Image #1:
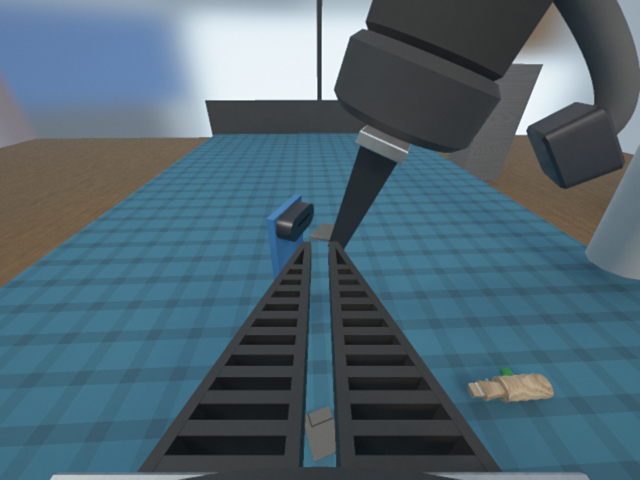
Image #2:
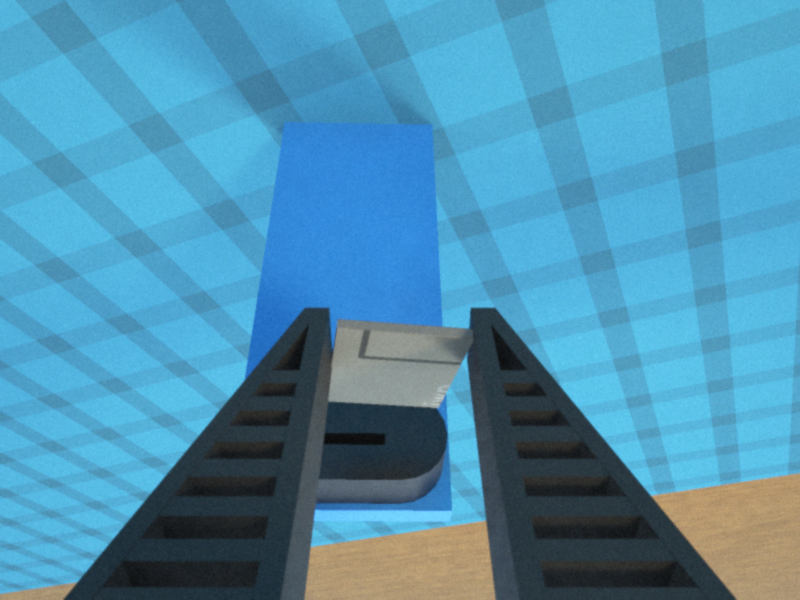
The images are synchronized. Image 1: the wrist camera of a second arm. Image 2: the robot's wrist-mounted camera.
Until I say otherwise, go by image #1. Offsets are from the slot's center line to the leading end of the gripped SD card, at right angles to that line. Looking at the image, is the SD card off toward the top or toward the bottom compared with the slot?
It's off toward the bottom of the image.
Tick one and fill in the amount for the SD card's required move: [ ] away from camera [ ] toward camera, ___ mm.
Away from camera, 9.6 mm
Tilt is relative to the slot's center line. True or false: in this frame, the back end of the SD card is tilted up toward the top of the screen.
True
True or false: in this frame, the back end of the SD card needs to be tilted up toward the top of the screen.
False
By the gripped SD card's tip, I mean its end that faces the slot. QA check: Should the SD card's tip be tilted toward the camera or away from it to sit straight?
The tip should be tilted 10° toward the camera.
